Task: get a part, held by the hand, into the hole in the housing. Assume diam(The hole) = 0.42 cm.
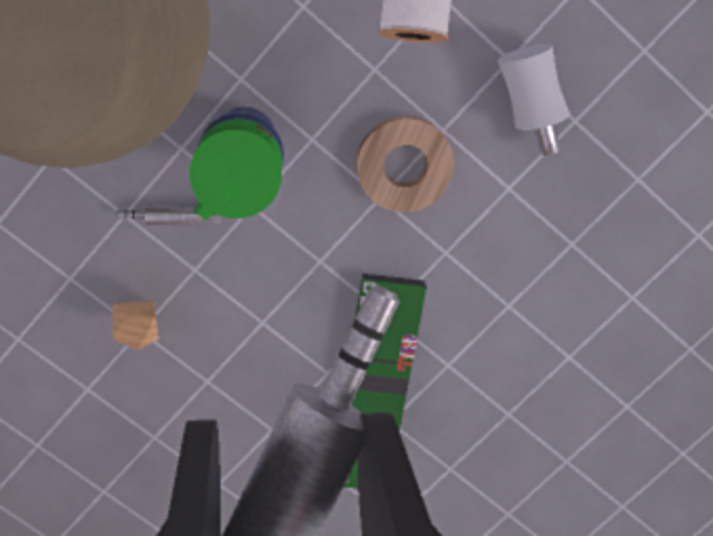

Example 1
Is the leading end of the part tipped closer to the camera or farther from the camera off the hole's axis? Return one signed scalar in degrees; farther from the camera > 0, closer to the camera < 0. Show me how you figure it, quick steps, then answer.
If it were straight, the part would be seen about 99° from end-on
It's seen about 96° from end-on
Its back end leans 99 - 96 = 3° closer to the camera, so its leading end points farther from the camera
Answer: 3

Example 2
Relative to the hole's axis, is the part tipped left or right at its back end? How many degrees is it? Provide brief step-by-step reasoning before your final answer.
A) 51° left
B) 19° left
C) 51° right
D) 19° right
Leading end at (386, 290)
20 mm back along its center line: (308, 455)
If it were straight, that would be at (366, 472)
The difference has a component of 58.9 px left
At about 9.2 px/mm, that's 58.9 / 9.2 = 6.4 mm
Its back end leans asin(6.4 / 20) = 19° that way, so its leading end points right
Answer: B

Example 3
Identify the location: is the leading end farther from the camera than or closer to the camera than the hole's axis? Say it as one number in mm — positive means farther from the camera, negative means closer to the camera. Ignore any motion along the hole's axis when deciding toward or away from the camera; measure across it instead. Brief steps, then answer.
Leading end at (386, 290), hole at (413, 35)
Gap along the axis ≈ 28.2 mm
Pushed straight in, it lands at (415, 34)
Its miss has a component of 1.9 px closer to the camera
Scale that way ≈ 1.61 px/mm
Offset = 1.9 / 1.61 = 1.2 mm
Answer: -1.2
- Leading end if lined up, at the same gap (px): (384, 288)
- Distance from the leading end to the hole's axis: 1.2 mm
